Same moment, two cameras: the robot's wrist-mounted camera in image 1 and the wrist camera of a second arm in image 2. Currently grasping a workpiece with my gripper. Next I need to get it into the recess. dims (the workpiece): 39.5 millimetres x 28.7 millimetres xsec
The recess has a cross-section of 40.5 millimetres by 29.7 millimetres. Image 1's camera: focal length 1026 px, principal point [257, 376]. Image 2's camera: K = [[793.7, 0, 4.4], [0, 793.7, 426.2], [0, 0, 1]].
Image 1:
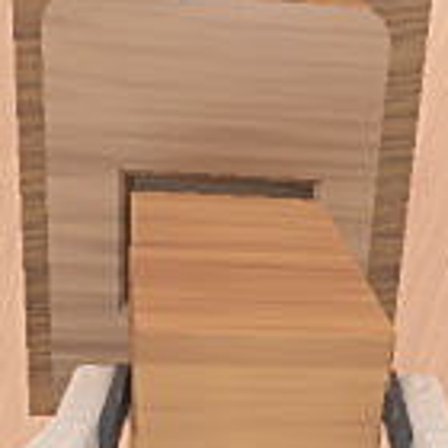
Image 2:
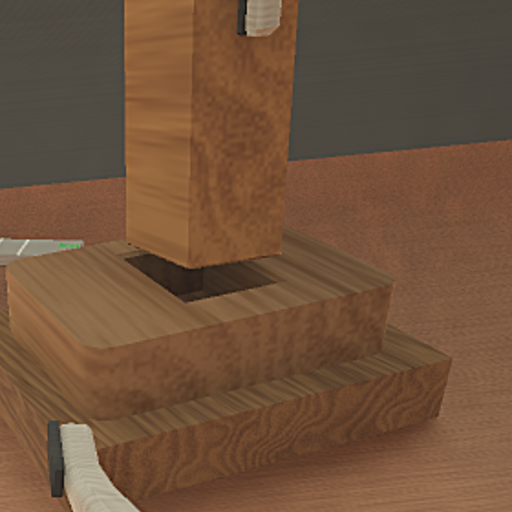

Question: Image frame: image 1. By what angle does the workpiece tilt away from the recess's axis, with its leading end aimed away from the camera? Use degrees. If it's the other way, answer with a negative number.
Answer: -1.7
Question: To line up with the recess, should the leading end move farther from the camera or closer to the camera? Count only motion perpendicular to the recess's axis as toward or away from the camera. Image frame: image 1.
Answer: closer
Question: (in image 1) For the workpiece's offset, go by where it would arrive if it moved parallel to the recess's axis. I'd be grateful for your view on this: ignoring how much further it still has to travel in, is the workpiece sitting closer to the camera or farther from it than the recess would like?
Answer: farther
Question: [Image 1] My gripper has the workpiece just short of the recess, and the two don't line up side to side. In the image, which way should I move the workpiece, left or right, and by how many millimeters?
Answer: Left, 2 mm
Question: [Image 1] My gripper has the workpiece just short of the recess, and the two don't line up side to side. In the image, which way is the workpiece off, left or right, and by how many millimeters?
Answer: Right, 2 mm
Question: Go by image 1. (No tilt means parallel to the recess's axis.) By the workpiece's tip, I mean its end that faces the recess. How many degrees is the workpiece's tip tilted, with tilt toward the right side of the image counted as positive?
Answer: -7.5°
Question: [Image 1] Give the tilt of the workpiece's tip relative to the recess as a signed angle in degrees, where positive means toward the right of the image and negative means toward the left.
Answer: -7.5°
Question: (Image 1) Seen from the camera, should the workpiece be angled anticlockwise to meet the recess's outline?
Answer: Yes
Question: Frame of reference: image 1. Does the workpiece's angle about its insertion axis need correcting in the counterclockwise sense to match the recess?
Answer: Yes.
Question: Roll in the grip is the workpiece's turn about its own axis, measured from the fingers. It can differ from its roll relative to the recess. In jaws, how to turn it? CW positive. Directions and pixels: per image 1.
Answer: -3.3°
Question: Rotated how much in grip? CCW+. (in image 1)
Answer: -3.3°
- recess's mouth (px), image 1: [217, 247]
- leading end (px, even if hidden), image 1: [222, 259]
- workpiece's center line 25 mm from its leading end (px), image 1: [233, 305]
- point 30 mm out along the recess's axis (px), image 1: [209, 293]
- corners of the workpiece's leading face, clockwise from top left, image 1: [135, 193], [316, 202], [303, 320], [131, 315]
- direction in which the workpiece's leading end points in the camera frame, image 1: [-0.12, -0.45, 0.88]
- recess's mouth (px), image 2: [197, 266]
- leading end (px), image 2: [198, 250]
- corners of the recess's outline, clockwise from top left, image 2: [121, 254], [205, 238], [280, 280], [186, 300]
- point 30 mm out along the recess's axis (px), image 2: [202, 164]
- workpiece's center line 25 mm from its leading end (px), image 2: [201, 162]
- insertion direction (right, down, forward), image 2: [0.07, 0.84, 0.53]
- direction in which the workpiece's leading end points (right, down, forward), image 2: [0.07, 0.91, 0.41]
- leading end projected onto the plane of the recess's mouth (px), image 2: [198, 264]
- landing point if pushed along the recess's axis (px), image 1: [223, 253]
